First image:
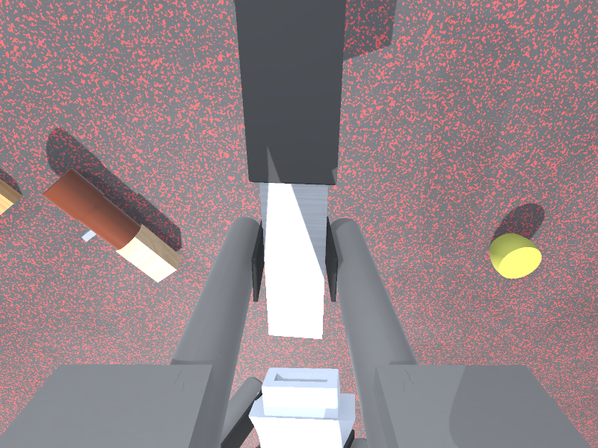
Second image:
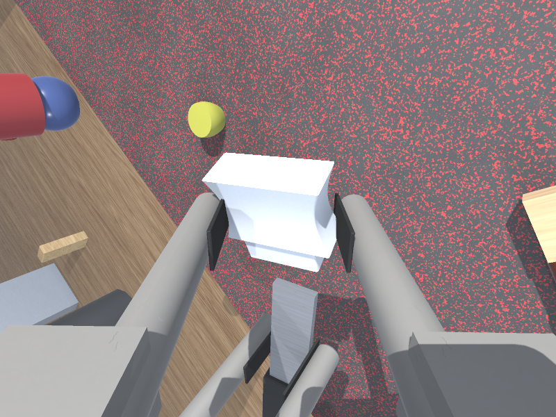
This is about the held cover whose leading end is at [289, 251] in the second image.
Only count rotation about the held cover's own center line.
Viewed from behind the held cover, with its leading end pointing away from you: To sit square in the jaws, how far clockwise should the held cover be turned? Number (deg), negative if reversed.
-23

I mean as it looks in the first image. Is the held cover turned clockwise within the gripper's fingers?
no

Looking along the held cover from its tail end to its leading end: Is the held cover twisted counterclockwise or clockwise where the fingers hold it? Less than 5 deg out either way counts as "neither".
clockwise
